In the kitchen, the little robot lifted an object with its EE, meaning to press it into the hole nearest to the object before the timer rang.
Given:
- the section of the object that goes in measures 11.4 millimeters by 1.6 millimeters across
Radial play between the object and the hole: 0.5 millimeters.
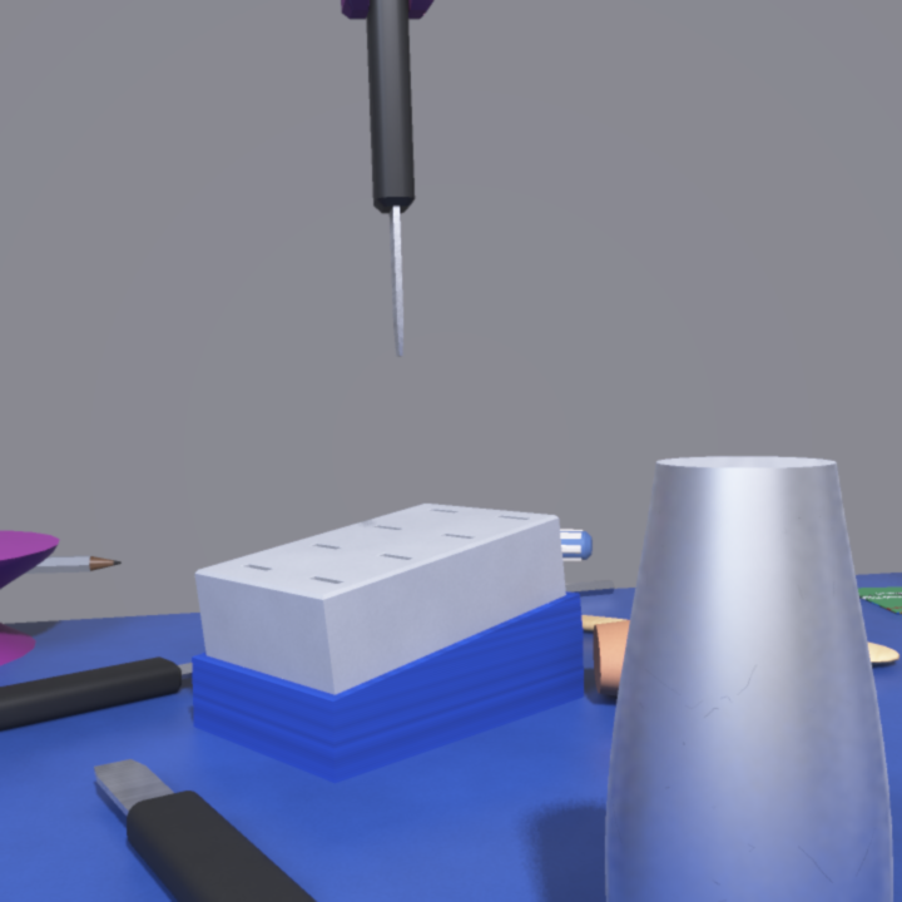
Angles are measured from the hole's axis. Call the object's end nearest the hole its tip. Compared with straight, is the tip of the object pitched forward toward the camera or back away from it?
The tip is pitched forward toward the camera.

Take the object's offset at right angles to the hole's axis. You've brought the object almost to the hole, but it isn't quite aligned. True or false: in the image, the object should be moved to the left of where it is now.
True

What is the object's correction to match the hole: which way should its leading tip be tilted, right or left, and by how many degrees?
Right, 4.3 degrees

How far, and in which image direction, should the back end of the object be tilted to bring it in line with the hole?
4.3° to the left

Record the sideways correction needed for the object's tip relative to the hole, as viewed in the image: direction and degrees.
Right, 4.3°
